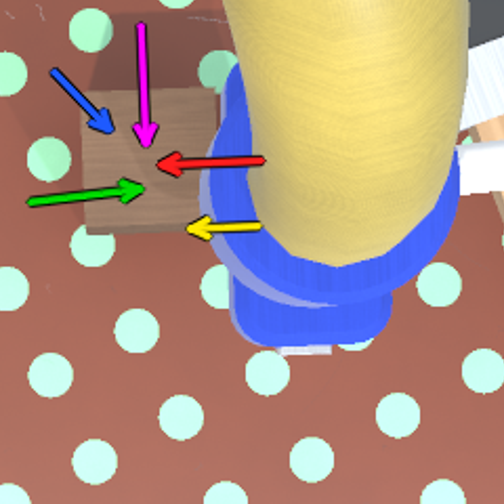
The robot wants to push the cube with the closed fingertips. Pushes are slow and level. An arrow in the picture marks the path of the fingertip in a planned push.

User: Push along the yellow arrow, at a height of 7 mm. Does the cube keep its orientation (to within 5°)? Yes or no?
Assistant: No
